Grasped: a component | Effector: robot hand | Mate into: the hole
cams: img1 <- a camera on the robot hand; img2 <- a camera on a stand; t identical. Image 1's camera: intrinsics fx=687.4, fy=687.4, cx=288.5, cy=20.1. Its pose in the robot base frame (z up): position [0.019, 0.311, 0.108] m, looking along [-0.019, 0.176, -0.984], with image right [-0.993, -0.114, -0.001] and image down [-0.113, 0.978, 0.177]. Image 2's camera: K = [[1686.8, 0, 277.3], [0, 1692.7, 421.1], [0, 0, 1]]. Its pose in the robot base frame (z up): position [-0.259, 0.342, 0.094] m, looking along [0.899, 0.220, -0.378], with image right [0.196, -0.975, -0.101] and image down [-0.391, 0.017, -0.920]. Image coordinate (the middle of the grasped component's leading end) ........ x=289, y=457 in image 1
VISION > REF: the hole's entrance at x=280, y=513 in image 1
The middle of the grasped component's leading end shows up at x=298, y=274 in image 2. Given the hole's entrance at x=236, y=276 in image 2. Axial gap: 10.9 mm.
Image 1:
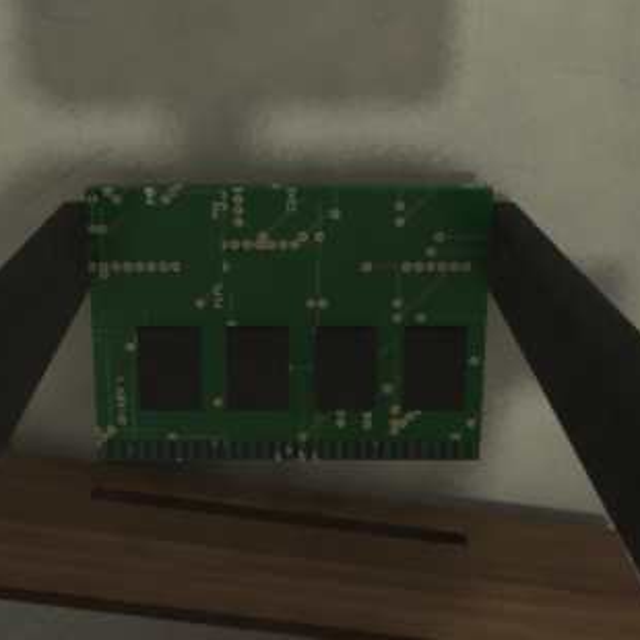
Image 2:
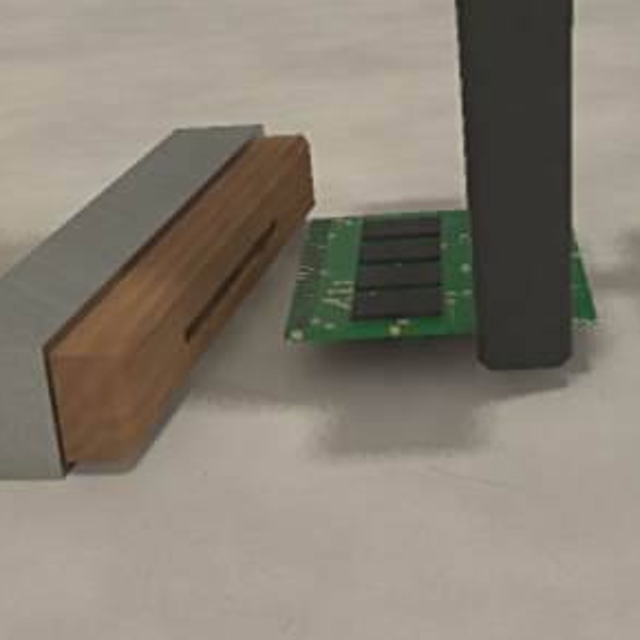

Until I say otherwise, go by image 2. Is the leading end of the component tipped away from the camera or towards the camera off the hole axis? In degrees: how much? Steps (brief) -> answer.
If it were straight, the component would be seen about 76° from end-on
It's seen about 85° from end-on
Its back end leans 85 - 76 = 9° away from the camera, so its leading end points towards the camera
Answer: towards, 9°
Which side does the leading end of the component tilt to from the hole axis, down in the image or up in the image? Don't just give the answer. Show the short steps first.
Leading end at x=298, y=274
30 mm back along its center line: x=477, y=264
If it were straight, that would be at x=476, y=269
The difference has a component of 5.3 px up in the image
At about 6.07 px/mm, that's 5.3 / 6.07 = 0.9 mm
Its back end leans asin(0.9 / 30) = 2° that way, so its leading end points down in the image
Answer: down
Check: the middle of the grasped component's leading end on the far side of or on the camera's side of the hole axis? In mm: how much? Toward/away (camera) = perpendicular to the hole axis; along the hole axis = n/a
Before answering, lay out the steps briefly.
Image 2: leading end at x=298, y=274, hole at x=236, y=276
Image 1: leading end at x=289, y=457, hole at x=280, y=513
Let g be the gap along the axis, d the offset away from image 2's camera, and s the offset downward in image 2
s ≈ -0.1 mm
In image 2 it looks 10.5 mm out along the axis: 0.96 g + 0.27 d = 10.5
In image 1 it looks -0.1 mm across the axis (right is positive): -0.98 d + 0.18 s = -0.1
Solving: g = 10.9 mm, d = 0.1 mm
Answer: far side, 0.1 mm
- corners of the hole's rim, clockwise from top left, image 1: x=97, y=484, x=461, y=530, x=464, y=543, x=93, y=496
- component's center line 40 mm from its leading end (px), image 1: x=289, y=229
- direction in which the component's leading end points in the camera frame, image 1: [0.00, 0.99, 0.16]
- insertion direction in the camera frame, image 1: [-0.15, 0.97, 0.17]
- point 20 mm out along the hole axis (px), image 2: x=351, y=273
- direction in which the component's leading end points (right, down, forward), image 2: [-0.99, 0.05, 0.11]
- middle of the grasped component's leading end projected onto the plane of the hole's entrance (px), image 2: x=236, y=275
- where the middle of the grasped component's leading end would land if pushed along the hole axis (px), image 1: x=279, y=513
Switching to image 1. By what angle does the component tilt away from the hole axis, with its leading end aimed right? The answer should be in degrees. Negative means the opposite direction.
8
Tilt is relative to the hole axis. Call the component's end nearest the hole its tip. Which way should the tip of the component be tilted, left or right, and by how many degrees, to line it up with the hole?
Left, 8 degrees
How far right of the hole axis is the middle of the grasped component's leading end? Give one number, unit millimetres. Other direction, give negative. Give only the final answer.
-0.1
